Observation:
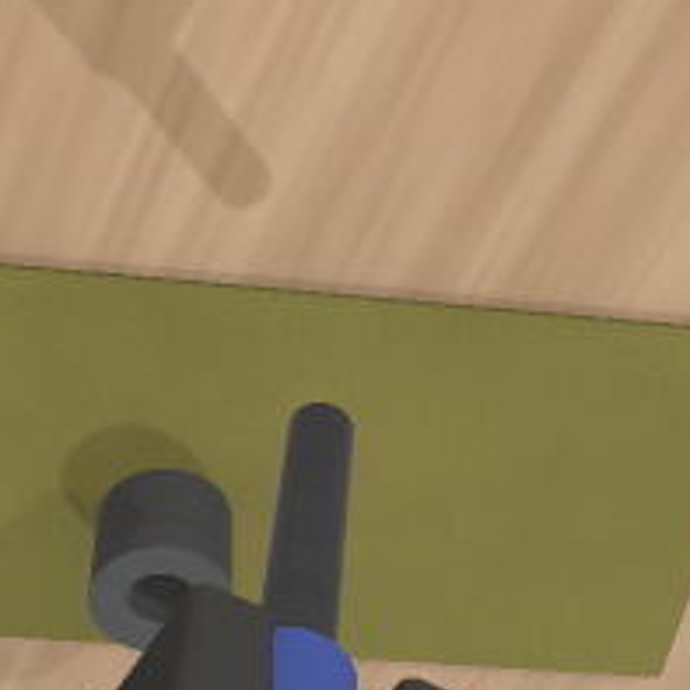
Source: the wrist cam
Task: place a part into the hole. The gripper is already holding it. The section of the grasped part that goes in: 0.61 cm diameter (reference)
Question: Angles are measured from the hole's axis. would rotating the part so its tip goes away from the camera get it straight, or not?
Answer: no
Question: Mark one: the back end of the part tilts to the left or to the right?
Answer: left
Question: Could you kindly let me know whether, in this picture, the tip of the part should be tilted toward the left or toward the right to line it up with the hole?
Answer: The tip should be tilted toward the left.
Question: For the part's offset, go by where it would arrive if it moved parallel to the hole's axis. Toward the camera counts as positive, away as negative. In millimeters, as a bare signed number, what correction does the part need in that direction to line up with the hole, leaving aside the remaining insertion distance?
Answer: -30
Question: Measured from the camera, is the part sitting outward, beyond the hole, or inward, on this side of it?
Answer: Inward
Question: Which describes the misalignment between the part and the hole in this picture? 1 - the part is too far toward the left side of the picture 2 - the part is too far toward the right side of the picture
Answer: 2
